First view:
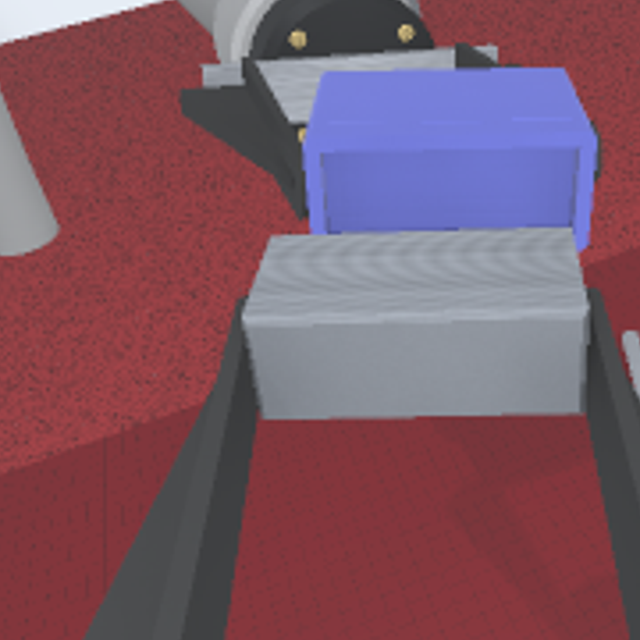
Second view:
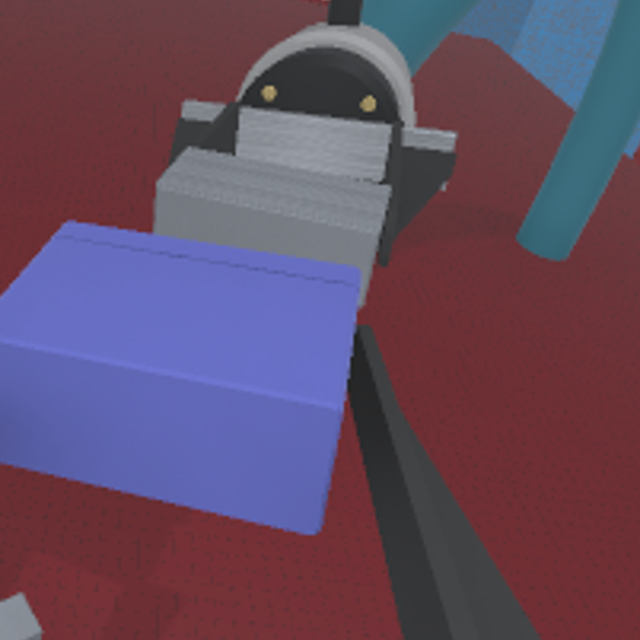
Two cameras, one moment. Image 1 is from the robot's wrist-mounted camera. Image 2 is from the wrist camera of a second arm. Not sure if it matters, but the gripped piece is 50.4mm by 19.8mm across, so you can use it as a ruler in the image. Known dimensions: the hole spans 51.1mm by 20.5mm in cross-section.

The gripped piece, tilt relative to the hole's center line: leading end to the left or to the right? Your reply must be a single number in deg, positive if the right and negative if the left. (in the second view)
-3.1

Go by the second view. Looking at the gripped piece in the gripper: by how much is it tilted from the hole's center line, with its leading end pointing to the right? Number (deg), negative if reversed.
-3.1

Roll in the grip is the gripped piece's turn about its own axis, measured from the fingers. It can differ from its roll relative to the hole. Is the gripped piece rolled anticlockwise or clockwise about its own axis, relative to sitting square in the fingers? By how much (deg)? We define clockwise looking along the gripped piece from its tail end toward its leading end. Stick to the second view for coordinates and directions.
2.3° anticlockwise
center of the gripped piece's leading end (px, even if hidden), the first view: (423, 277)
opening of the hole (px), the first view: (450, 196)
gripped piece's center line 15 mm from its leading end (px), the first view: (420, 329)
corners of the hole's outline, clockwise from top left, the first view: (319, 152), (580, 147), (573, 237), (327, 243)
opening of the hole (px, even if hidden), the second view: (203, 303)
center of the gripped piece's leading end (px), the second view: (258, 246)
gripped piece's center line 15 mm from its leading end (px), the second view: (272, 218)
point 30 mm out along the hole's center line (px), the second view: (234, 233)
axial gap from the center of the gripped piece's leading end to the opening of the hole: 28 mm
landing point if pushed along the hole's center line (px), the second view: (232, 314)
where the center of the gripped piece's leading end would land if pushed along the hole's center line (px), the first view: (421, 202)
